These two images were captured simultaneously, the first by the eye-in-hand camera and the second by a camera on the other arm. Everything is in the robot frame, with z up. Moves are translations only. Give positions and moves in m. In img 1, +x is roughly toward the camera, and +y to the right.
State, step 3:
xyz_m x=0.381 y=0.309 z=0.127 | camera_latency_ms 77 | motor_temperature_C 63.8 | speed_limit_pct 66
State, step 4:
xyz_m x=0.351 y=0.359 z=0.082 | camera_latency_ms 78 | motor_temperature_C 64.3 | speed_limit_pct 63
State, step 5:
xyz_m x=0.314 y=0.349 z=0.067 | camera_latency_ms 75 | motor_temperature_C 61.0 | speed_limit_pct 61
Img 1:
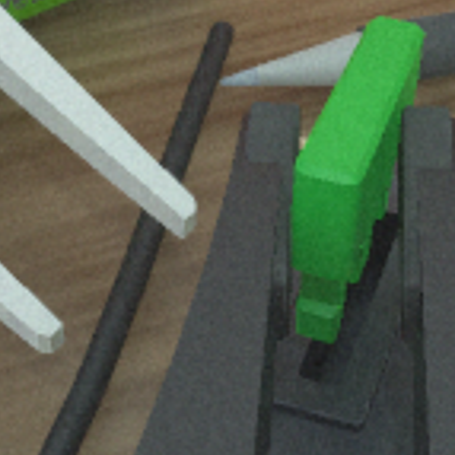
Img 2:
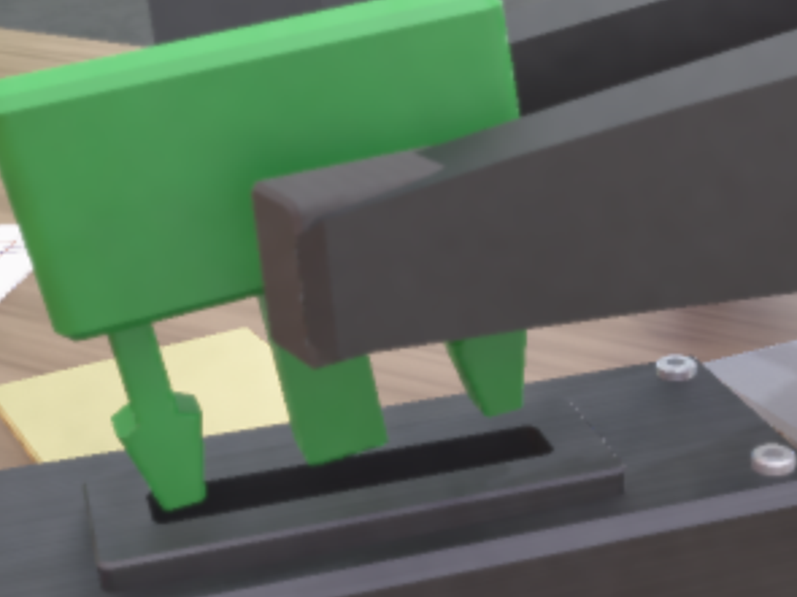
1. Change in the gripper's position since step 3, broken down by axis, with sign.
x=-0.067 y=0.040 z=-0.060

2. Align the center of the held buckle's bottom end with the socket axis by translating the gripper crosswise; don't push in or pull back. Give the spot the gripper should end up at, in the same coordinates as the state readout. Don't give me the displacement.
x=0.316 y=0.351 z=0.067

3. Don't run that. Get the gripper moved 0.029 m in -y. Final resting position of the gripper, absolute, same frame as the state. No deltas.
x=0.314 y=0.320 z=0.067
